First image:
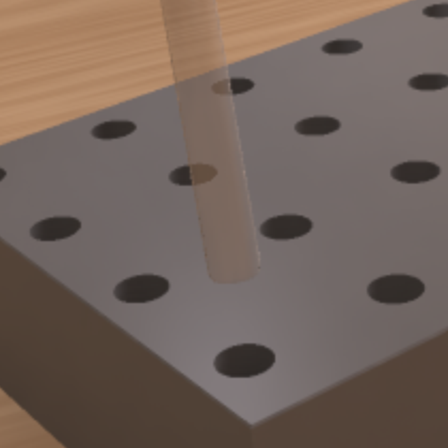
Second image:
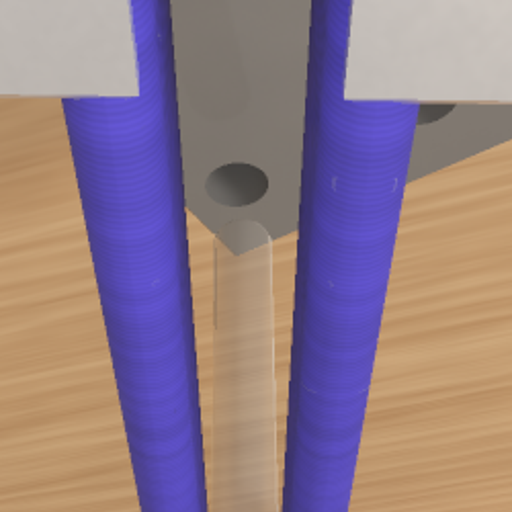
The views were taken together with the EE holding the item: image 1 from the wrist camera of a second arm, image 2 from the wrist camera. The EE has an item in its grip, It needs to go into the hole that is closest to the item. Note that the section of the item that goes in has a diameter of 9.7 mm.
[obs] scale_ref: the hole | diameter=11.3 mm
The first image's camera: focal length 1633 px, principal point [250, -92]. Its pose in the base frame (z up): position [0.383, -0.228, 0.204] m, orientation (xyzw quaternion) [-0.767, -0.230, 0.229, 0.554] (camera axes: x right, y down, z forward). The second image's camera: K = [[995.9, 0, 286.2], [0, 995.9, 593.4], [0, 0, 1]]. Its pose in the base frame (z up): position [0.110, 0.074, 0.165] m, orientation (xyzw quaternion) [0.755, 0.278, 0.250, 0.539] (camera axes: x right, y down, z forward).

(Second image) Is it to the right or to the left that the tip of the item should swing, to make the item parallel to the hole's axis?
Left

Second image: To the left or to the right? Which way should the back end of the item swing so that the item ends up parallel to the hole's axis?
Right

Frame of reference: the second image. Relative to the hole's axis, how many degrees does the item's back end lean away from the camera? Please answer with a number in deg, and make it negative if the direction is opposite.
-8

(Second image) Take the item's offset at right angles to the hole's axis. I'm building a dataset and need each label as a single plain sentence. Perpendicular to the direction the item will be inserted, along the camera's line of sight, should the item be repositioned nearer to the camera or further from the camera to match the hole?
It should be repositioned further from the camera.

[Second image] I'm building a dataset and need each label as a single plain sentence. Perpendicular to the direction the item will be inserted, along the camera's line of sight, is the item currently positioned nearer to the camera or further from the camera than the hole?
It is positioned nearer to the camera.

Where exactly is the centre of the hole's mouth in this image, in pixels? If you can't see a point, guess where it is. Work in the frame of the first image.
[244, 360]

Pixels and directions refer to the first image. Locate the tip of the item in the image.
[235, 274]

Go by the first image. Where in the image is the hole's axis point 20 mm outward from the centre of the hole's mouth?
[233, 261]

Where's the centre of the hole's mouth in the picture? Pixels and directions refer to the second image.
[236, 185]

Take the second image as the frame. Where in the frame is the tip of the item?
[242, 238]

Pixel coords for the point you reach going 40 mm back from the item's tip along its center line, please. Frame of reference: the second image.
[244, 437]

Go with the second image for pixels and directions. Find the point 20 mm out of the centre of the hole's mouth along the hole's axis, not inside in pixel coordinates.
[244, 282]

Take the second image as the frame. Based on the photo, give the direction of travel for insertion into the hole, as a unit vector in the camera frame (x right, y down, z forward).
[-0.08, -0.95, 0.29]

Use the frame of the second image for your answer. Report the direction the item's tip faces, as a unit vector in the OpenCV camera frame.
[-0.02, -0.90, 0.43]

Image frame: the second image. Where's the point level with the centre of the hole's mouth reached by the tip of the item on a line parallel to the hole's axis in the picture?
[237, 166]

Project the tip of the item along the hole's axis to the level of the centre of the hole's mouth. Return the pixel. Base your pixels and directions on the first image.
[243, 346]
